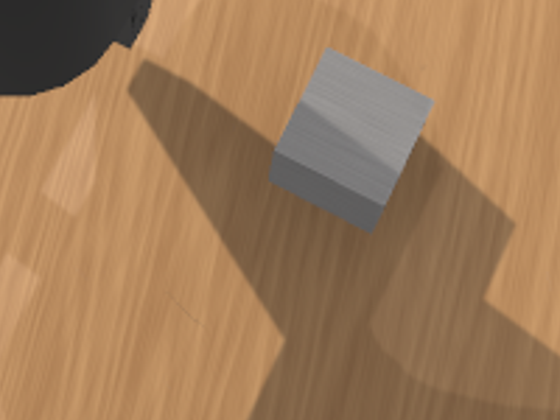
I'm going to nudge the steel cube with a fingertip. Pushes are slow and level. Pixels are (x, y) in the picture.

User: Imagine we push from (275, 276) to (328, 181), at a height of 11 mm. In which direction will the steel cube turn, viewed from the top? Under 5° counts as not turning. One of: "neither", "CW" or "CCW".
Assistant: neither
